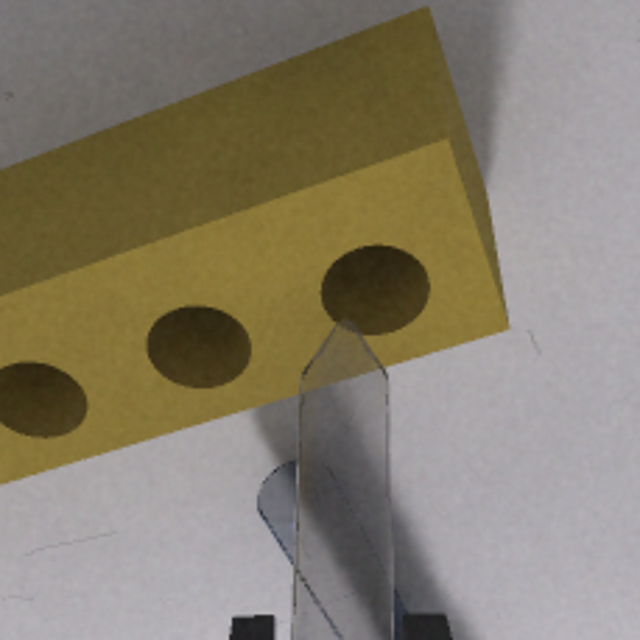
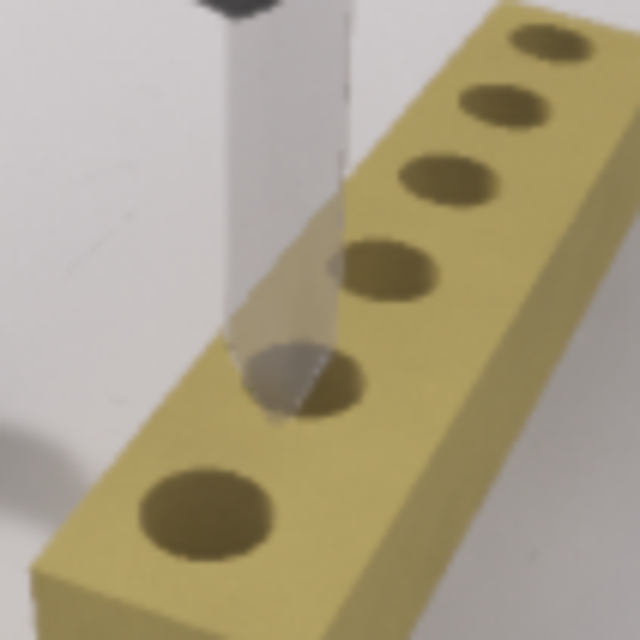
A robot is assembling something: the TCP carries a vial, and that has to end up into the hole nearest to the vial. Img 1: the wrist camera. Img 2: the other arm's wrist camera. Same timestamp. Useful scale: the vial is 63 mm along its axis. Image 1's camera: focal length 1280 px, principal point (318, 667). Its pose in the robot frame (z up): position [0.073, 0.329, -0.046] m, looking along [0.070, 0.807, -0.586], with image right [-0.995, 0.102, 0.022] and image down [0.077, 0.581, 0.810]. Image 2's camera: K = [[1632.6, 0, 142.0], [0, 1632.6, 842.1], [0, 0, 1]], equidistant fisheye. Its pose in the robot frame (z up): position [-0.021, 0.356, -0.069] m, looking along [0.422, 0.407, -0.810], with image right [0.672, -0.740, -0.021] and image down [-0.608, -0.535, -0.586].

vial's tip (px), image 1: (345, 328)
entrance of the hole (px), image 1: (375, 291)
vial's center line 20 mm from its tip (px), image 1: (343, 451)
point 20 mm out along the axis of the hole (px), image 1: (383, 396)
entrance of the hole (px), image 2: (207, 513)
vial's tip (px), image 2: (278, 417)
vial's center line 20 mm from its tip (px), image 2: (283, 238)
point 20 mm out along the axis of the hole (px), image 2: (208, 359)
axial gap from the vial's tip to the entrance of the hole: 13.5 mm
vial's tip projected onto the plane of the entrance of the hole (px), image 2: (273, 518)
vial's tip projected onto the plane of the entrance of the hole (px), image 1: (341, 259)

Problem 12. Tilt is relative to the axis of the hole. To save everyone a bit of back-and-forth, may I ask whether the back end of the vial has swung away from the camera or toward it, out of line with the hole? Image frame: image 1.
Away

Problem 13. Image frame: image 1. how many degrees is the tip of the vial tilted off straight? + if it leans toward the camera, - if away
+3°

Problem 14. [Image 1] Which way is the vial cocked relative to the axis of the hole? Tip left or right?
right

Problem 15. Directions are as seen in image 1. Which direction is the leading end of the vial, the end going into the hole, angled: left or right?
right

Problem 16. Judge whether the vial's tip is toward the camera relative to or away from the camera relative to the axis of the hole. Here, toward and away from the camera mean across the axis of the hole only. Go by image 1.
toward

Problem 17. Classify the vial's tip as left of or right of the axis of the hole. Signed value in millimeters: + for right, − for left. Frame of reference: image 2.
6.8

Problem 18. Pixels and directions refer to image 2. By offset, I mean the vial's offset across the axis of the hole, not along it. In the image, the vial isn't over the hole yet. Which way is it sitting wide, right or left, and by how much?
Right, 6.8 mm
